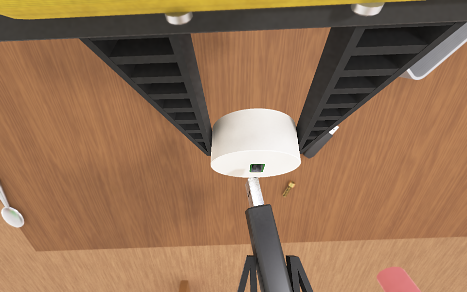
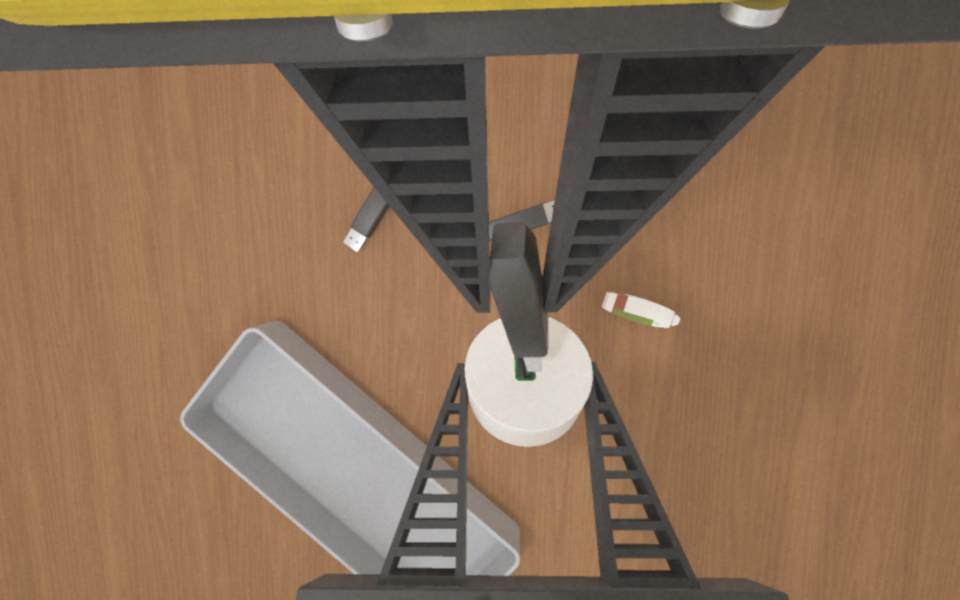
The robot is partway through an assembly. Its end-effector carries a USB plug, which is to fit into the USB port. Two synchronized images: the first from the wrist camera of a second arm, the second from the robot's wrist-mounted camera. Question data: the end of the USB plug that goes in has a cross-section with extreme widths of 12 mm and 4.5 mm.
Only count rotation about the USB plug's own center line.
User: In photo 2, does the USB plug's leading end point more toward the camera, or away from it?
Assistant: Away
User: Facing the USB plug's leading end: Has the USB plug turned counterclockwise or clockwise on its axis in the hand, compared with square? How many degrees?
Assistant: 6° counterclockwise
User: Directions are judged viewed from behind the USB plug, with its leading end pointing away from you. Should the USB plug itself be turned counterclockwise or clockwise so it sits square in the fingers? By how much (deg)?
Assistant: 6° counterclockwise
